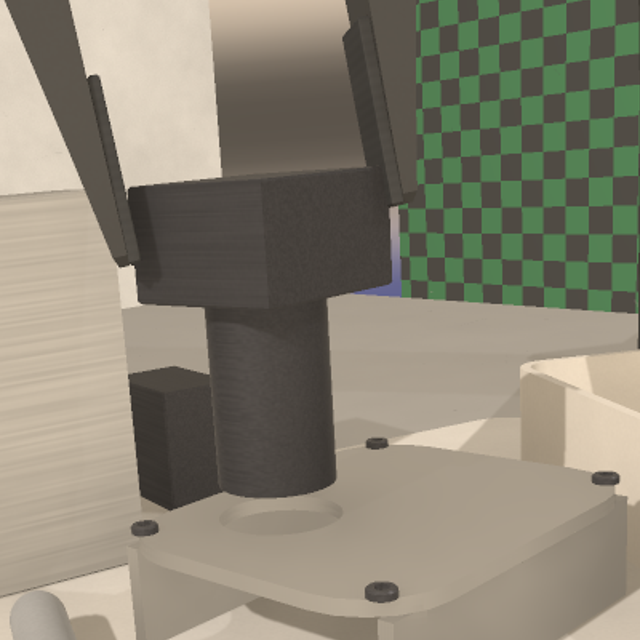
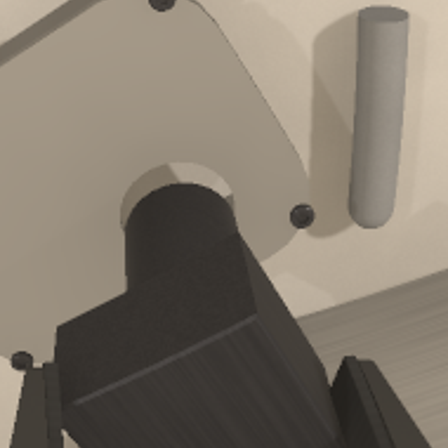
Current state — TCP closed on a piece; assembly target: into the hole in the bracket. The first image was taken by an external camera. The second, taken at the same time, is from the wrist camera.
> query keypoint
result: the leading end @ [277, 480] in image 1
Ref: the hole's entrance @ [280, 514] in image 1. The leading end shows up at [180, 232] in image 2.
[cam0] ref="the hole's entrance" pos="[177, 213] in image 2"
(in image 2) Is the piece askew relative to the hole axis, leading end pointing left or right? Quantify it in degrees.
left, 0.1°
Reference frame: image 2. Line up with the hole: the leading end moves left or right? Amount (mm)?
0 mm
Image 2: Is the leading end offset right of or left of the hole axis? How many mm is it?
0 mm
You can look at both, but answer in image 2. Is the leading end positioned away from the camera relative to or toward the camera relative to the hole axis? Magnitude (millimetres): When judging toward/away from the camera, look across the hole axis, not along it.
0 mm
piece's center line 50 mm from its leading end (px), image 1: [259, 210]
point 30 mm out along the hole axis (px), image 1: [270, 359]
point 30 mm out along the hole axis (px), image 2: [189, 303]
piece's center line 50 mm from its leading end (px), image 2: [201, 411]
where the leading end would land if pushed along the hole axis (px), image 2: [178, 214]
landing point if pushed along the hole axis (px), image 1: [279, 514]
